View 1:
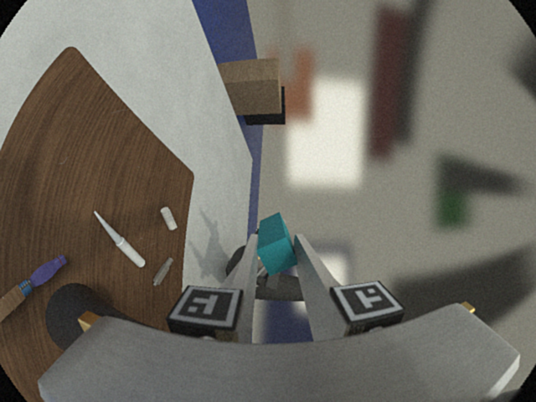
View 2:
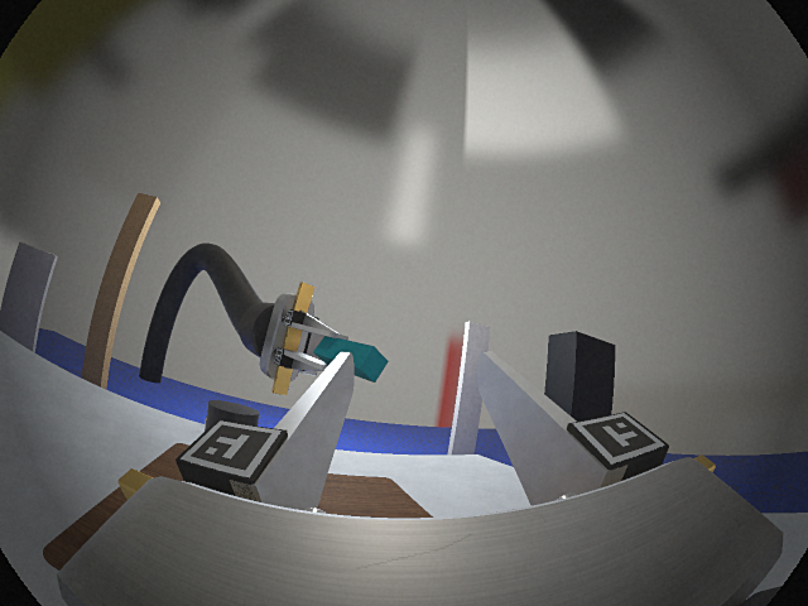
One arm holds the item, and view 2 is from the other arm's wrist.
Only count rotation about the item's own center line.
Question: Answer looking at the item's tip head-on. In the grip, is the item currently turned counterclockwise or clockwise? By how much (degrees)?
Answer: 25.2° clockwise
